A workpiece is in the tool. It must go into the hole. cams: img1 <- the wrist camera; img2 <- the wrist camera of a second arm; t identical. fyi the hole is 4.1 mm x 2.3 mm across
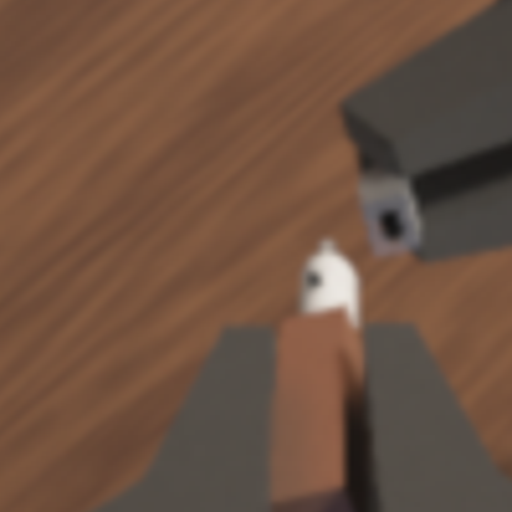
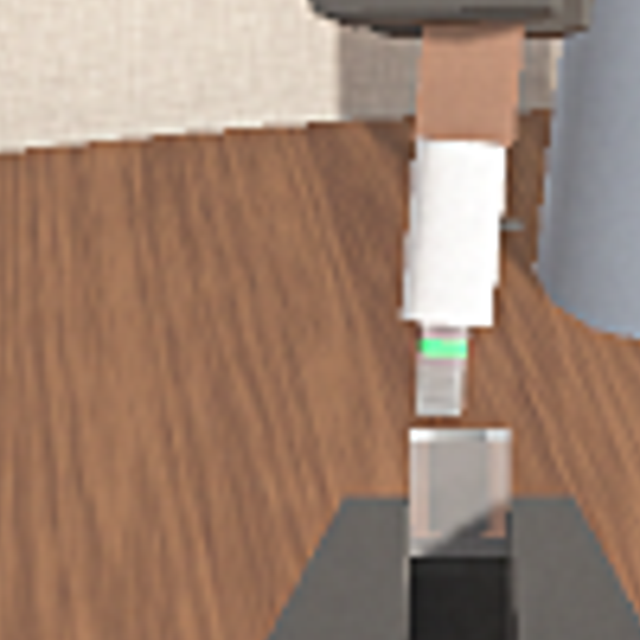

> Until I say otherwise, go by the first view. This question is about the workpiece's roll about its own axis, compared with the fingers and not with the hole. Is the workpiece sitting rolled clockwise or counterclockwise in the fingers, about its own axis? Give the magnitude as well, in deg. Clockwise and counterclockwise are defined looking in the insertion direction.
Hard to tell from this view: somewhere between 6.0 degrees counterclockwise and 42.0 degrees counterclockwise. A closer look or another angle would help.
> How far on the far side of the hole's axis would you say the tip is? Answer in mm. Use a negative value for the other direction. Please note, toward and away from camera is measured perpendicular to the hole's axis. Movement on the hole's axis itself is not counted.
3
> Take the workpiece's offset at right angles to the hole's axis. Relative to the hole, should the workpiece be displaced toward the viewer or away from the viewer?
Toward the viewer
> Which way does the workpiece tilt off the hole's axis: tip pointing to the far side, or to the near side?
Far side
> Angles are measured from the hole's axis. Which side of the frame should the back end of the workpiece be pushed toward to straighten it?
Right
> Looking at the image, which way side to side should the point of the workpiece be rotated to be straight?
Left
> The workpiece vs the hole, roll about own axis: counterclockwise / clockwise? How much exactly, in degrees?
Unclear from this view: somewhere between 23.0 degrees clockwise and 13.0 degrees counterclockwise. I'd look again from closer, or from another side.
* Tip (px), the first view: [330, 254]
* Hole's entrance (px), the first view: [390, 226]
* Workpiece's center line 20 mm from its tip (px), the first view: [325, 342]
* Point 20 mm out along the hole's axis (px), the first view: [402, 324]
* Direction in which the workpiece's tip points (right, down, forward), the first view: [-0.01, -0.51, 0.86]
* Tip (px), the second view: [437, 414]
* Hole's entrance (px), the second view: [459, 435]
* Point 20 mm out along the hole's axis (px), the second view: [459, 145]
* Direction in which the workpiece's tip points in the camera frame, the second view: [-0.09, 0.96, 0.27]
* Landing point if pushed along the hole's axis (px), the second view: [437, 418]
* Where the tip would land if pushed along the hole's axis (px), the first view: [330, 253]
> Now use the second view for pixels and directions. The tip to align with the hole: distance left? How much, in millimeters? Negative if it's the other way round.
-2
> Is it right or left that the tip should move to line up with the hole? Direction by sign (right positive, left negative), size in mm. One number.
2
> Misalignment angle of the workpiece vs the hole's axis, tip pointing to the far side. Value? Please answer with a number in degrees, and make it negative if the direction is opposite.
-0.7
